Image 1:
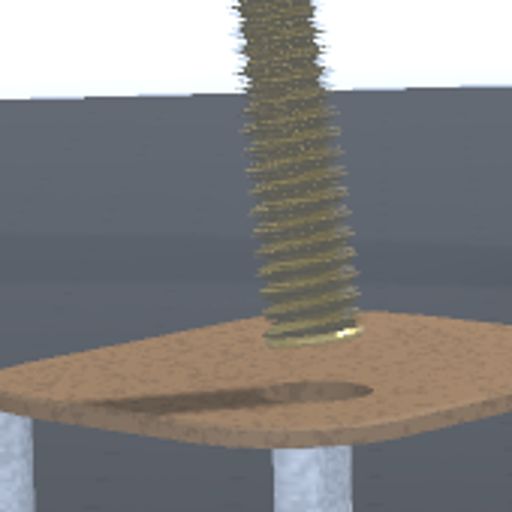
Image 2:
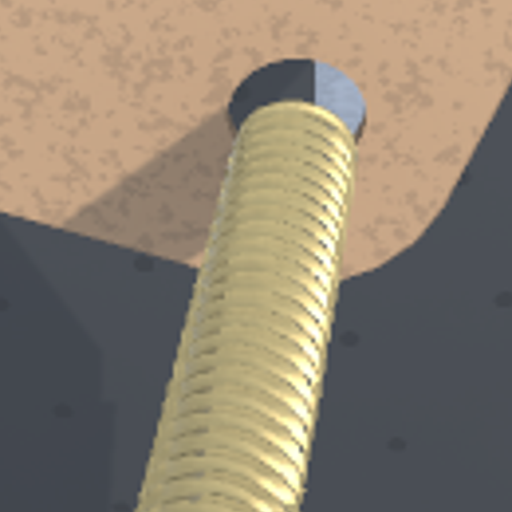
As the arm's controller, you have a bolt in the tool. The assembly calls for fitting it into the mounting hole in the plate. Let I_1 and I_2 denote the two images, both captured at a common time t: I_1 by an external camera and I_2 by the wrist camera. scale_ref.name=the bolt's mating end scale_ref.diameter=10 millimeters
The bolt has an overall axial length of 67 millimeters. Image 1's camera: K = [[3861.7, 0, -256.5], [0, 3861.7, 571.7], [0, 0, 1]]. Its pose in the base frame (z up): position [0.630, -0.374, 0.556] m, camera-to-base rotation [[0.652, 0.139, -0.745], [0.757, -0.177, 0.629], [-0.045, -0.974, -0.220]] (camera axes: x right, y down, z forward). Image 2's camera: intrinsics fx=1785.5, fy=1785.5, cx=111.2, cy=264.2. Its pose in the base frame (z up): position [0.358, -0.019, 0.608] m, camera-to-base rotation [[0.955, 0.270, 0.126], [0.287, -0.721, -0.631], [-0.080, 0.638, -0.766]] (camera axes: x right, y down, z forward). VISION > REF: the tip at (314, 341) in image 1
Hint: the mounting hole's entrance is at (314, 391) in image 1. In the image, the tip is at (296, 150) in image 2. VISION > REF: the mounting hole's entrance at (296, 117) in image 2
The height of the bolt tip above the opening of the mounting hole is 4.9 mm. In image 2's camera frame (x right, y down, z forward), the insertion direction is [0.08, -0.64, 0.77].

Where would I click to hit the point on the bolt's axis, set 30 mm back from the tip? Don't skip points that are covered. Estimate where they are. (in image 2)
(241, 407)
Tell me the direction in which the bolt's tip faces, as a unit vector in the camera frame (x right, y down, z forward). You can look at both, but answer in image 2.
[0.20, -0.61, 0.77]
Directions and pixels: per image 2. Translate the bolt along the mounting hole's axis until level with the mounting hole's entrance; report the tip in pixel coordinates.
(296, 114)
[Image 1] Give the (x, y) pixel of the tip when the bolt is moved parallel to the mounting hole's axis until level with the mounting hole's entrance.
(315, 391)
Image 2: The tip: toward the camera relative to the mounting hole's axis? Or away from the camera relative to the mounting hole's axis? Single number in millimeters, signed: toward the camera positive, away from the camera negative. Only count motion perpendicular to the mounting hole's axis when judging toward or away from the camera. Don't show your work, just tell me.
0.2
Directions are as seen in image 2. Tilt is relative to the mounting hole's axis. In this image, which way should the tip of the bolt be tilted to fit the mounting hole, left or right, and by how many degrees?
Left, 6.9 degrees
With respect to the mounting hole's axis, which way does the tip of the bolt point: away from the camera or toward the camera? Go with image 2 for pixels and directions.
Away
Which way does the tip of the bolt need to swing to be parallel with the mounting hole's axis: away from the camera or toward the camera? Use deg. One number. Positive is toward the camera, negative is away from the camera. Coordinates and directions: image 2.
1.7
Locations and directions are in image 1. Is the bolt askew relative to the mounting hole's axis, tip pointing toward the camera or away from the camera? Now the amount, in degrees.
Toward, 4.0°
